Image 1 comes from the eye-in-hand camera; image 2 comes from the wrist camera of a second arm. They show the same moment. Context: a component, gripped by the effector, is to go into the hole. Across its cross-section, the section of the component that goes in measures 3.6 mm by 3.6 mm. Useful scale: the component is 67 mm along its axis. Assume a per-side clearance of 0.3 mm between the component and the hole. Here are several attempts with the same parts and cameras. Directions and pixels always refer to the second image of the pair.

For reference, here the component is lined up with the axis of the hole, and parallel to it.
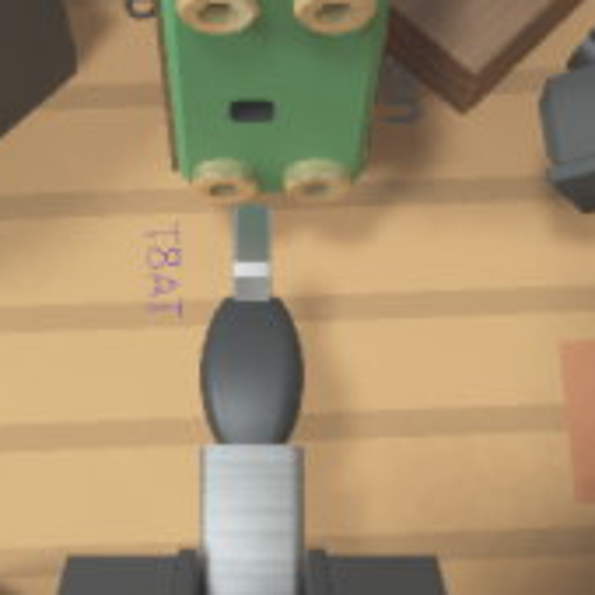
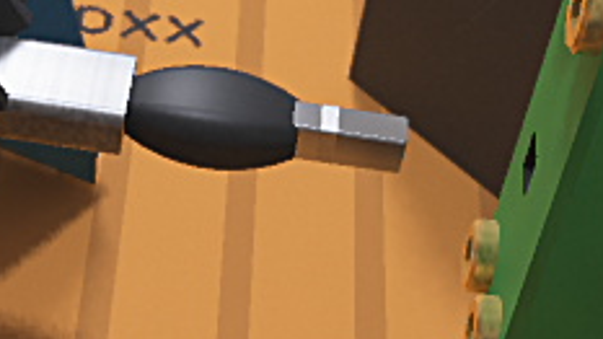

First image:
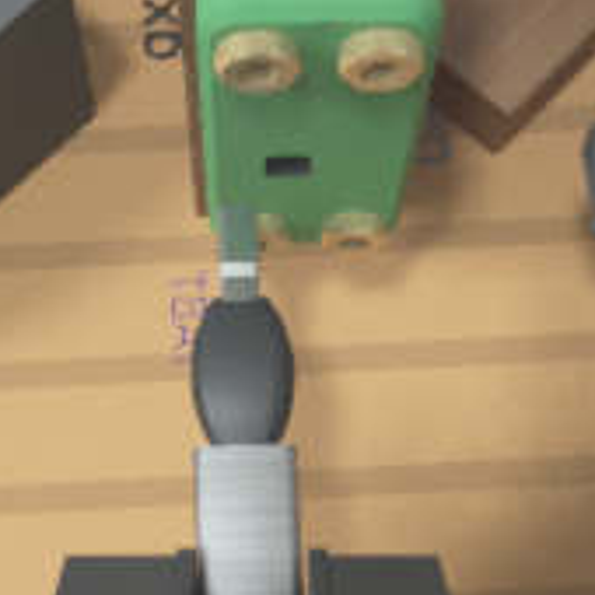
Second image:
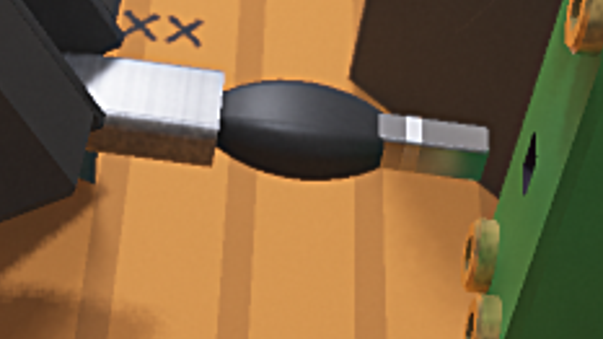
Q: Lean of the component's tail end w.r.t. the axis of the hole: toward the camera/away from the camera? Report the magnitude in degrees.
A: Toward, 1°

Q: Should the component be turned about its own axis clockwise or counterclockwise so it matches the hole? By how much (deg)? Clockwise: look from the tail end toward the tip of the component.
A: 0°

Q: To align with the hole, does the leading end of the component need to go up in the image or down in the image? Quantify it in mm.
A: Down, 0.2 mm

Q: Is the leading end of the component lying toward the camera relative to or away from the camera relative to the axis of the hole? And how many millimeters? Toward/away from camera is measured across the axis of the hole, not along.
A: Away, 6.0 mm

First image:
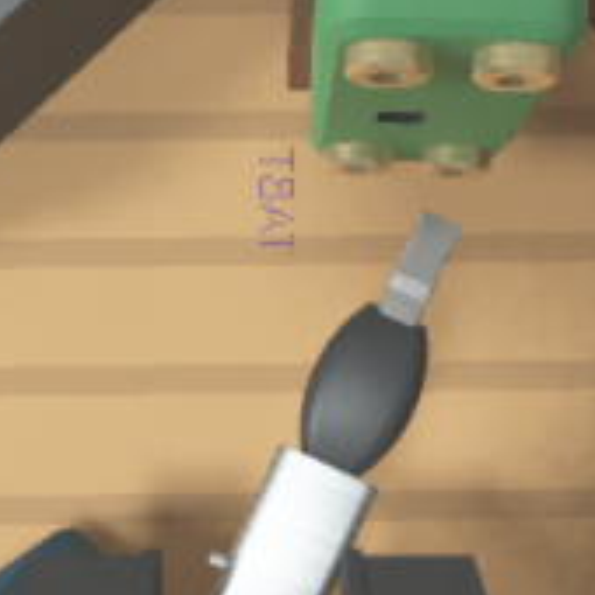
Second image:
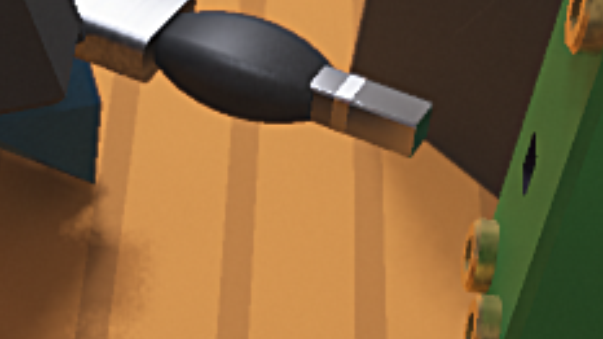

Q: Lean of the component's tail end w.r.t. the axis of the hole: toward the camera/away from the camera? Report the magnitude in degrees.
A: Away, 20°

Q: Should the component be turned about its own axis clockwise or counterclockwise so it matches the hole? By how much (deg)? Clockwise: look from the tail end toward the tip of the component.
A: 0°

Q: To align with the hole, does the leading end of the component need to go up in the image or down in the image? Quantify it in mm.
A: Down, 1.4 mm

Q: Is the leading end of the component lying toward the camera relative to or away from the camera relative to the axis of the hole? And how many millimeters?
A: Toward, 5.3 mm

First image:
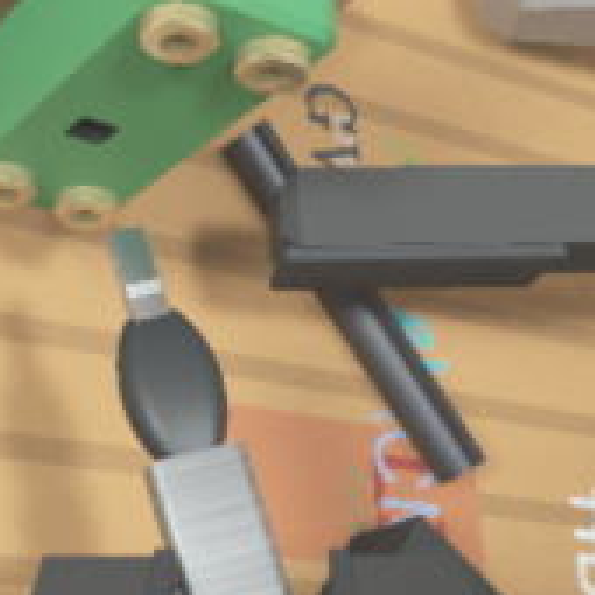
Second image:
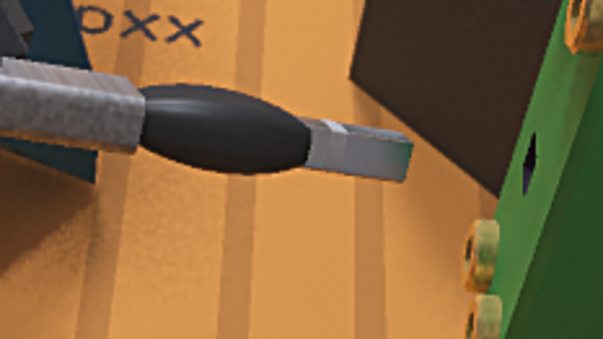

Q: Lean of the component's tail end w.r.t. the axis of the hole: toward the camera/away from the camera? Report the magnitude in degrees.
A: Toward, 16°

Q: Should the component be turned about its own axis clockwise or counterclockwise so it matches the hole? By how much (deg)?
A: Clockwise, 27°

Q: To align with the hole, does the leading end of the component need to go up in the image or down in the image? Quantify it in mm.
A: Up, 1.0 mm

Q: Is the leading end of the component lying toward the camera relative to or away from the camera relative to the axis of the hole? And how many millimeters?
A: Toward, 3.3 mm
